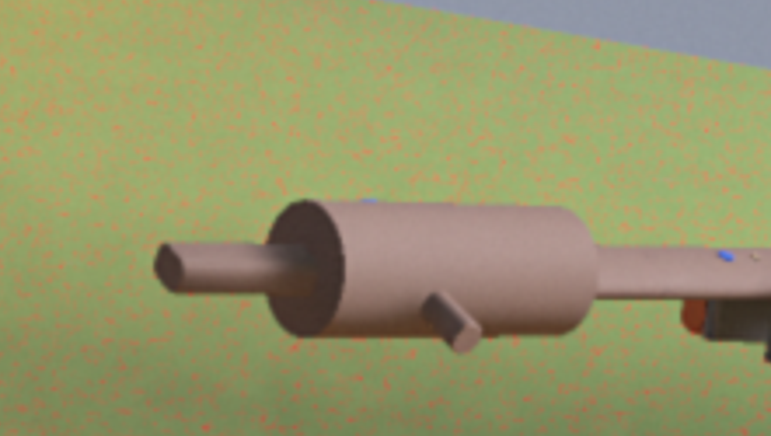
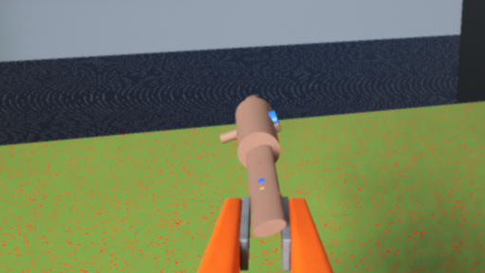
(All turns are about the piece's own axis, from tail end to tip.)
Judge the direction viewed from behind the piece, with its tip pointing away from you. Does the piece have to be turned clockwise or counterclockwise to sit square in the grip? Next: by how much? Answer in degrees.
19° clockwise
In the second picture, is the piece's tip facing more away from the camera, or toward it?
away
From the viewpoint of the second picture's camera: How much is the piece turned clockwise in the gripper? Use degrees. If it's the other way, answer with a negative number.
-19
